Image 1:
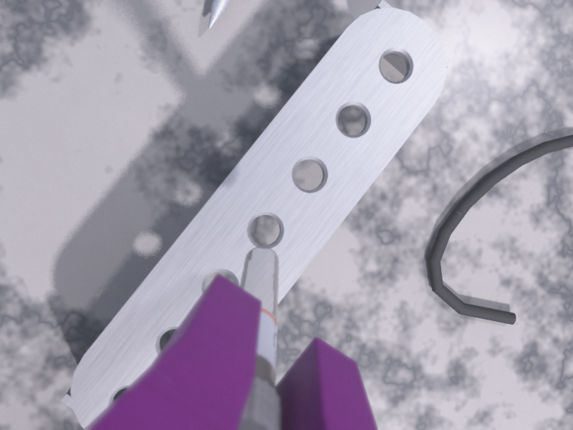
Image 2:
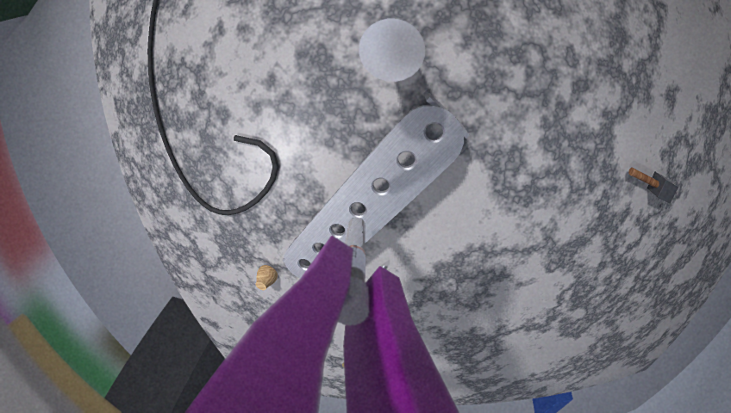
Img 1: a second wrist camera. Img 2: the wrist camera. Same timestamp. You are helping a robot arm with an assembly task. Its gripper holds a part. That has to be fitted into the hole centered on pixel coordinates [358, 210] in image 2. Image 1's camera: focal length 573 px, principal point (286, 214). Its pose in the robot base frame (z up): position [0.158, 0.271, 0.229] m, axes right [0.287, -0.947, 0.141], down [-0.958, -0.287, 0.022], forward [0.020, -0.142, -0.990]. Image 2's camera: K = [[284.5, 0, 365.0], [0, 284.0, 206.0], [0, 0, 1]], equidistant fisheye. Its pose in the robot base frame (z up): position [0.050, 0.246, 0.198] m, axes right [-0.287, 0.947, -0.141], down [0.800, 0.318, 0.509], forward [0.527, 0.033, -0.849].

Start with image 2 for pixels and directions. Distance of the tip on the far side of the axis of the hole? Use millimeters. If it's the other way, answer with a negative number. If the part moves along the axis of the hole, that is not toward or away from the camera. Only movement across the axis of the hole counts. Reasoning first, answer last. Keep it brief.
Tip at (356, 224), hole at (358, 210)
Gap along the axis ≈ 28.1 mm
Pushed straight in, it lands at (363, 200)
Its miss has a component of 10.5 px to the near side
Scale that way ≈ 1.26 px/mm
Offset = 10.5 / 1.26 = 8.3 mm
=> -8.3

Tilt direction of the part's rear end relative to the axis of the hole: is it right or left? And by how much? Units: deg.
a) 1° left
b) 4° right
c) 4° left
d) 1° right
b

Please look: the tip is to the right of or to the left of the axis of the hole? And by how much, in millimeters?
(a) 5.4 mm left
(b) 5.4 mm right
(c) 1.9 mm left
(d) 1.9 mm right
d

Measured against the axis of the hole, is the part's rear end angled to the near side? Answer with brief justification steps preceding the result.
If it were straight, the part would be seen about 36° from end-on
It's seen about 20° from end-on
Its rear end leans 36 - 20 = 16° to the near side, so its tip points to the far side
=> yes
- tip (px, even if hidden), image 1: (262, 261)
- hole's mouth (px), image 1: (265, 230)
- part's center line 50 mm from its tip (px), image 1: (252, 348)
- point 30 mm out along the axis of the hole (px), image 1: (276, 235)
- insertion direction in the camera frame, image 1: [-0.14, -0.02, 0.99]
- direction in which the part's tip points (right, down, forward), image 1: [0.00, -0.28, 0.96]
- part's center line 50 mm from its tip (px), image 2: (353, 265)
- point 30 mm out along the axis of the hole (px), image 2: (349, 236)
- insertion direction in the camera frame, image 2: [0.14, -0.51, 0.85]
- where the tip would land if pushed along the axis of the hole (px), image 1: (253, 252)
